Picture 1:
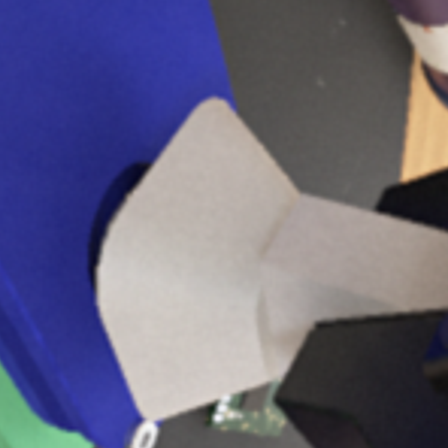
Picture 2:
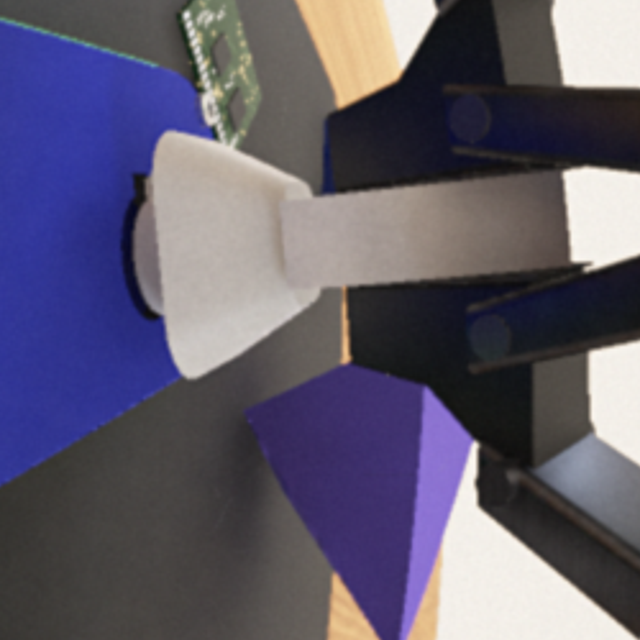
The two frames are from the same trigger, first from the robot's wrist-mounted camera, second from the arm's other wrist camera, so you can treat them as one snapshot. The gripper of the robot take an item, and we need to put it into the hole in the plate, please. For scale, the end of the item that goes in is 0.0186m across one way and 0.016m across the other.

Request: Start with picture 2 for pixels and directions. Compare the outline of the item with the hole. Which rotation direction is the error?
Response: Clockwise
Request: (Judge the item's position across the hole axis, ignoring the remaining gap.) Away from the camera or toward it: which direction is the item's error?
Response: Away from the camera.
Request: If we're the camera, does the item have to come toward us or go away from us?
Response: toward us
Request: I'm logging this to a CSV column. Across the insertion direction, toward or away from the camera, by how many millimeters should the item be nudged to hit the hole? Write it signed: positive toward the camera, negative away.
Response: 2.6
